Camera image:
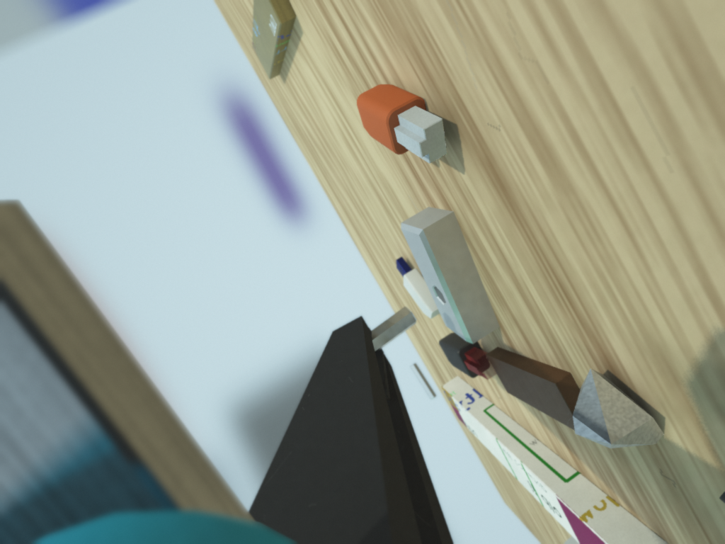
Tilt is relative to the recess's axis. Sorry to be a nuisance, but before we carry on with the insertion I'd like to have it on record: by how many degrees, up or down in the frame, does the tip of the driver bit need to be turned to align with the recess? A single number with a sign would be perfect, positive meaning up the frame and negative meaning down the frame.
-4°
